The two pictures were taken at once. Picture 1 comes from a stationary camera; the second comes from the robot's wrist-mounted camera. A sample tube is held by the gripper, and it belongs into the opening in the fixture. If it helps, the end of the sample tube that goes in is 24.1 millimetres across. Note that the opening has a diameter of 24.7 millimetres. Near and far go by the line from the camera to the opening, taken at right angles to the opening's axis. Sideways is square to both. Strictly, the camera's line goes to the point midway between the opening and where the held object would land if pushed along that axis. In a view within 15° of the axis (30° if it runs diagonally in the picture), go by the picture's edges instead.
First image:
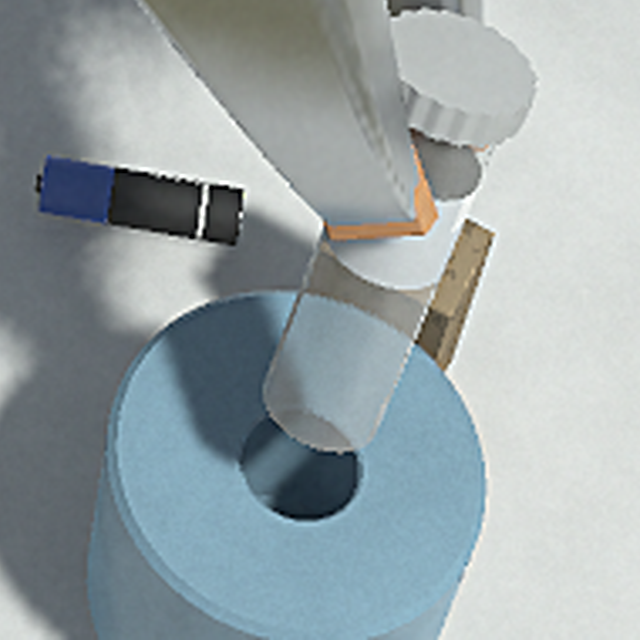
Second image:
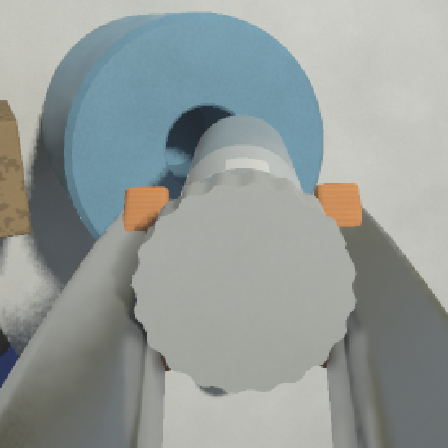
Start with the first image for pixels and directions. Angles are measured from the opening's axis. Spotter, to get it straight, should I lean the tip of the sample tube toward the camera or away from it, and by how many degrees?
Away from the camera, 19.4°
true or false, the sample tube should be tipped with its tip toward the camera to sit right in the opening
false
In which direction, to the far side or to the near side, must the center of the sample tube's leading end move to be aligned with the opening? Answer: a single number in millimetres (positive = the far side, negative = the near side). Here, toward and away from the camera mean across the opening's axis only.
1.1
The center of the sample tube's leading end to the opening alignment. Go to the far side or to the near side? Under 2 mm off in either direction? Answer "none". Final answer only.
none
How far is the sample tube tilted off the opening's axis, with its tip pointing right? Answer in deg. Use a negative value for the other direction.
-4.7
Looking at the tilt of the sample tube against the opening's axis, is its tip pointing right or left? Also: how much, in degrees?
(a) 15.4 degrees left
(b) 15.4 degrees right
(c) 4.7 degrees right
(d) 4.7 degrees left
d
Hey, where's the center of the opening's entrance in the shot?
[300, 463]
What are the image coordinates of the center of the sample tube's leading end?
[318, 409]
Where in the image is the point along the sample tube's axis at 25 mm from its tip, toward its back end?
[354, 321]
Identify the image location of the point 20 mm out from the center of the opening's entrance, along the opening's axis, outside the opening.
[312, 418]
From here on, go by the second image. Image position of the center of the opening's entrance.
[207, 149]
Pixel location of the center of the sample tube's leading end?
[241, 161]
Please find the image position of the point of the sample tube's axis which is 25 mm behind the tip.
[241, 182]
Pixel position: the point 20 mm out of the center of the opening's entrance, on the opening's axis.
[230, 160]
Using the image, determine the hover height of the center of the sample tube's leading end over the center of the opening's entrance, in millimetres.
26.4
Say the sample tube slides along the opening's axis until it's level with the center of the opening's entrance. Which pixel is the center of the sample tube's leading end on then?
[210, 145]
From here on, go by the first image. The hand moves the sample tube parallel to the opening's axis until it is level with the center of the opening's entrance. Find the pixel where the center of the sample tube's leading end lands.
[302, 468]
